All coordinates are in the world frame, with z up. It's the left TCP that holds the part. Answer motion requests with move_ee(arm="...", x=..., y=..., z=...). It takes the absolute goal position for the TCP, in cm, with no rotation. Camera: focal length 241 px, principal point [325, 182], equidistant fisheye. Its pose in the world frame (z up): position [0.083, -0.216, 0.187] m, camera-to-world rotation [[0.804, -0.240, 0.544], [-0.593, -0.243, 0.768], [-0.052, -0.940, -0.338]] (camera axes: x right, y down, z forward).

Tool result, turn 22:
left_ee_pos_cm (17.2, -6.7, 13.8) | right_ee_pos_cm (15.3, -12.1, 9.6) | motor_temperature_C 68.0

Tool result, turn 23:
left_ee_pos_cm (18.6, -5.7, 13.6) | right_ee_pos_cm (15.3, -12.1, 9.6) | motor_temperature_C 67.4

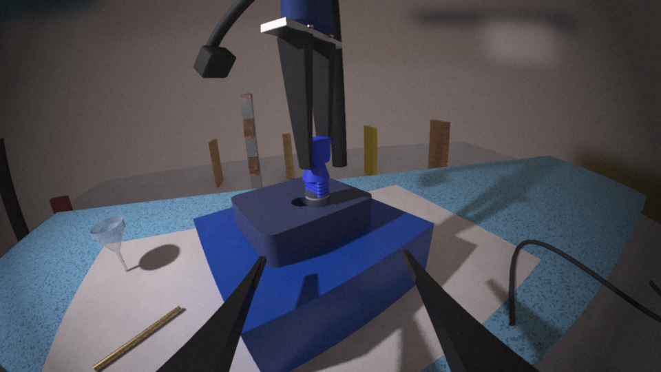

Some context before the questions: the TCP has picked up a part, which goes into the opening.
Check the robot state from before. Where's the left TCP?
(18.6, -5.7, 13.6)

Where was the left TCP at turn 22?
(17.2, -6.7, 13.8)

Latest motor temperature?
67.4 C
